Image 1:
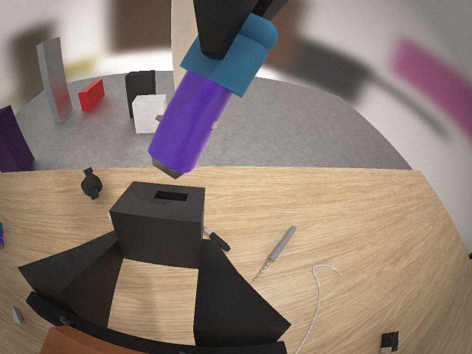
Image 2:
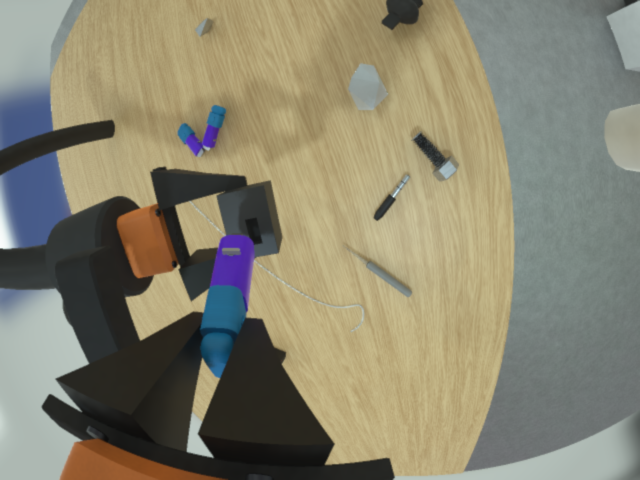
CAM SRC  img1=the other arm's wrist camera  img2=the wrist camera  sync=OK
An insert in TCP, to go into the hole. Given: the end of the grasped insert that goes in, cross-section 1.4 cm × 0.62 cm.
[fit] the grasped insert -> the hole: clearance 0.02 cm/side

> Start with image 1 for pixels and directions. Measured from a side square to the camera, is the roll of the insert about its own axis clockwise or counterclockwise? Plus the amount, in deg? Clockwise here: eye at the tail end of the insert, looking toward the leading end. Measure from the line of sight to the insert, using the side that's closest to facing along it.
18° clockwise
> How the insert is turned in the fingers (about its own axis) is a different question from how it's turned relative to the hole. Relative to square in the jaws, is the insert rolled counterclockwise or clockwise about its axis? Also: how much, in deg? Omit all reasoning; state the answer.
1° counterclockwise
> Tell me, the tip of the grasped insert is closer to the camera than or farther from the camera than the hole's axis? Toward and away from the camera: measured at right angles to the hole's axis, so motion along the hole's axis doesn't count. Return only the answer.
Closer
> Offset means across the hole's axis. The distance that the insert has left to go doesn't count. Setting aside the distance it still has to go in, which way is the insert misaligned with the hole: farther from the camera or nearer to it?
Nearer
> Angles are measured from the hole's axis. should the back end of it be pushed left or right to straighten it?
left
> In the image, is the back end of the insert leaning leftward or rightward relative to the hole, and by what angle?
Rightward, 22°
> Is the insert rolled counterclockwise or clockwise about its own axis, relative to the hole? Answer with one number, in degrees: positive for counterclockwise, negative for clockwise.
-13
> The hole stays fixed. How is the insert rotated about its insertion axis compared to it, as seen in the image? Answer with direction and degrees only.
clockwise 13 degrees
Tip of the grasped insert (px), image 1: (166, 170)
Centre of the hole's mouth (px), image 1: (171, 195)
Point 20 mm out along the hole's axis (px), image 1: (170, 151)
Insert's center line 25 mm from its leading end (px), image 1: (195, 109)
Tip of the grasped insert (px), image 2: (238, 241)
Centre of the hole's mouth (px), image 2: (253, 231)
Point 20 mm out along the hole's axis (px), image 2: (245, 244)
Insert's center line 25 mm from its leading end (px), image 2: (231, 282)
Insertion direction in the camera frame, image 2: [-0.07, -0.32, 0.95]
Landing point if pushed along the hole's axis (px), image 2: (244, 233)
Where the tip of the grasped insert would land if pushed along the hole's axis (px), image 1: (168, 201)
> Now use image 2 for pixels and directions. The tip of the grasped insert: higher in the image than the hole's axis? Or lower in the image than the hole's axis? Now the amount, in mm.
0.6 mm lower
